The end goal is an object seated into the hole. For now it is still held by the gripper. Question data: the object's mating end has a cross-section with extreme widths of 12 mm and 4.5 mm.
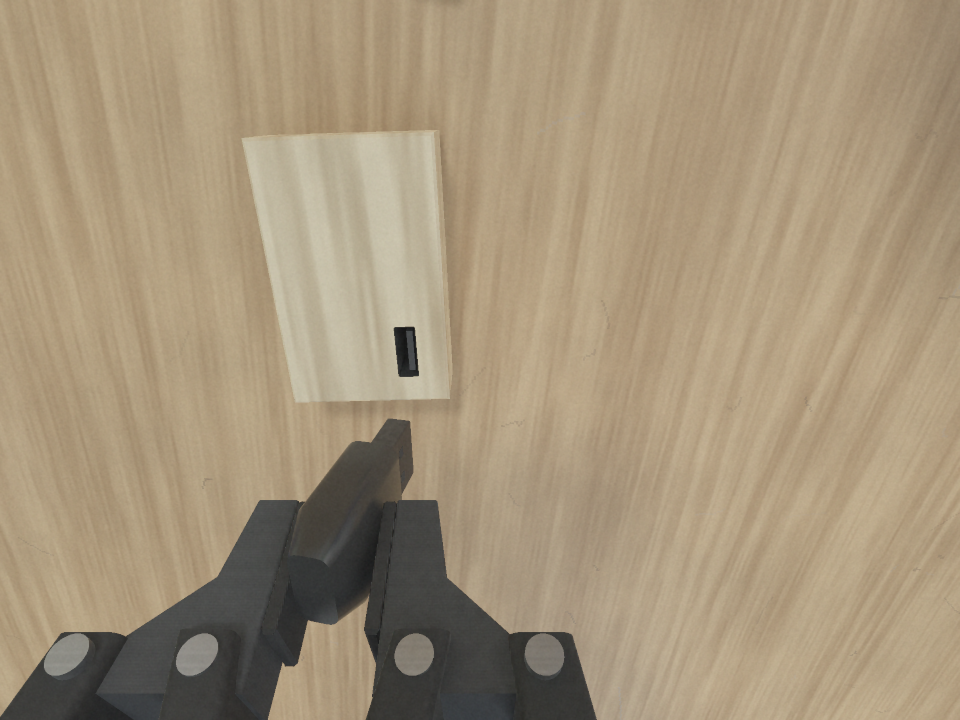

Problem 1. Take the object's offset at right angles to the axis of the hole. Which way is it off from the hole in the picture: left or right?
Right
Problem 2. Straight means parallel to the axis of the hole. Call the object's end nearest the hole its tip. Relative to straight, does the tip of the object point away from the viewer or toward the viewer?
toward
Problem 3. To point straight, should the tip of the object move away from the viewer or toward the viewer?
away
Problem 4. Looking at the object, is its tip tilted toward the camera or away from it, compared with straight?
toward
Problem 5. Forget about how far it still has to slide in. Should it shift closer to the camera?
Yes
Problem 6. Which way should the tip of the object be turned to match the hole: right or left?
Left
